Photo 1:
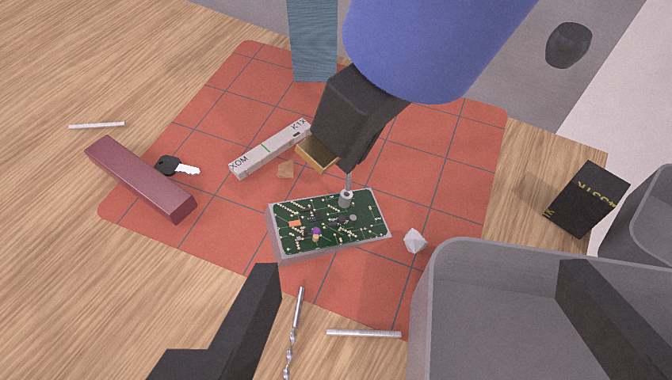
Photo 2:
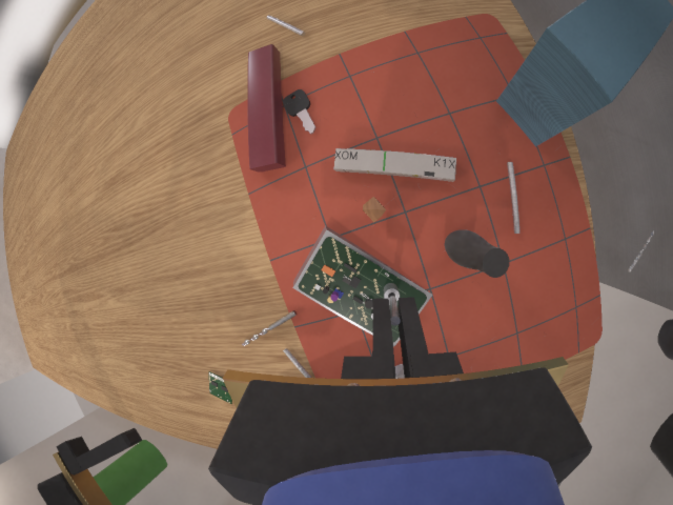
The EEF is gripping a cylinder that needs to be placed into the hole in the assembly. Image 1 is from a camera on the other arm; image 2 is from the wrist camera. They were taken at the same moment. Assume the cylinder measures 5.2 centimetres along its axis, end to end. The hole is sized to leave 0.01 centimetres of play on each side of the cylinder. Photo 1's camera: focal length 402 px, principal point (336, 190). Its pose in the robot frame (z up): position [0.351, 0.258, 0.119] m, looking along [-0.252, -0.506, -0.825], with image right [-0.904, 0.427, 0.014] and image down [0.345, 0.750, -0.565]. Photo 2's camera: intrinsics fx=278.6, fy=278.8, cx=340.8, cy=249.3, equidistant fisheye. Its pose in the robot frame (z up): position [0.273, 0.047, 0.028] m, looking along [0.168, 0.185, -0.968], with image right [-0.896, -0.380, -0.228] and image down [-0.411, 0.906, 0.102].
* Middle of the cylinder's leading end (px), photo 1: (348, 189)
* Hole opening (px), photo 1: (346, 193)
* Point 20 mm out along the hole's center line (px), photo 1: (351, 178)
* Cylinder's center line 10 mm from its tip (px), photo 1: (348, 180)
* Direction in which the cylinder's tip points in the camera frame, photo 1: [0.00, 0.65, 0.76]
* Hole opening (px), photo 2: (391, 296)
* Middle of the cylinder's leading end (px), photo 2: (392, 299)
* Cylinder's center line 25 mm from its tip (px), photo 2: (393, 308)
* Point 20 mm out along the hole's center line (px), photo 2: (393, 306)
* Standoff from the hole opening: 0.0068 m
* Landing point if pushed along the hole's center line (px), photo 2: (391, 296)
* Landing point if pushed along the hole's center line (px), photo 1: (346, 193)

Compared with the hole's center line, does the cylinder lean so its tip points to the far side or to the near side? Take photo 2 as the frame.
Far side
